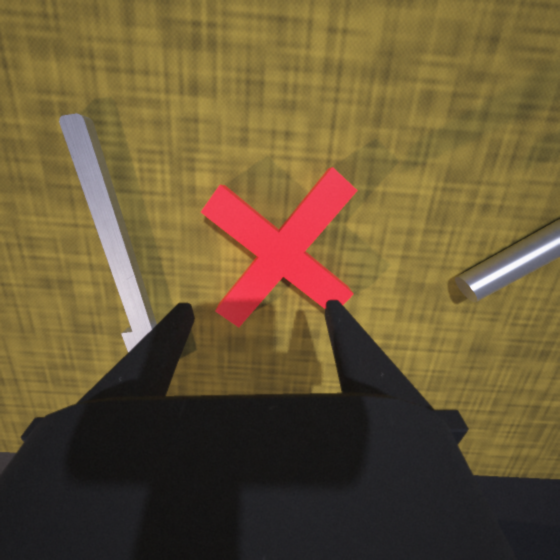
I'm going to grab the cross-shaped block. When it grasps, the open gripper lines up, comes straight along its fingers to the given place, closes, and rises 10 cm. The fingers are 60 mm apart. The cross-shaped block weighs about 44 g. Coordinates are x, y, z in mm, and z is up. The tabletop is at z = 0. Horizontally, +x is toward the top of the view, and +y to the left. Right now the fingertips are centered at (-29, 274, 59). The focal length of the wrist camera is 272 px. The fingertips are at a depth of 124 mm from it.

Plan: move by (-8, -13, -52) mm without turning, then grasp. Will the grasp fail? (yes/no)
yes

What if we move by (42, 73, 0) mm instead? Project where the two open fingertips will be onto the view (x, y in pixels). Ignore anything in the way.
(1, 217) and (150, 214)

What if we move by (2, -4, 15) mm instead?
(192, 322) and (342, 319)
